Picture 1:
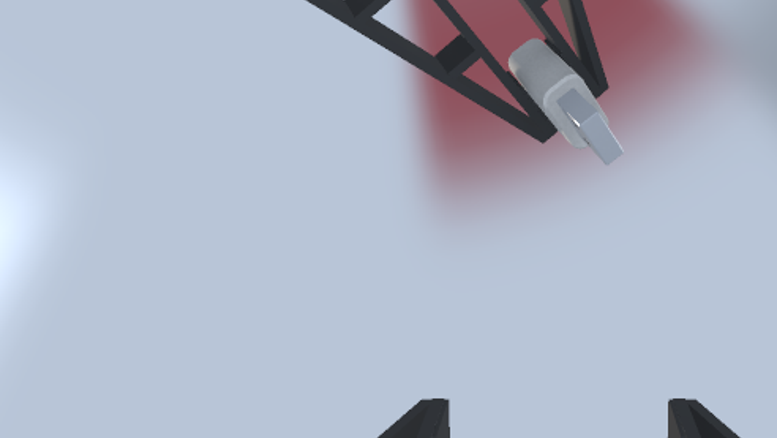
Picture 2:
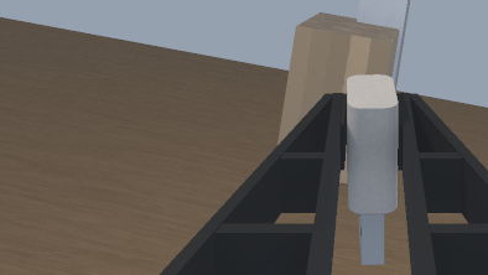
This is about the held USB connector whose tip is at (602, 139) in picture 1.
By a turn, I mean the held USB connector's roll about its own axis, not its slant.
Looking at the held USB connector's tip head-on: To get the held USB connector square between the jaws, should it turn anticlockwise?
yes
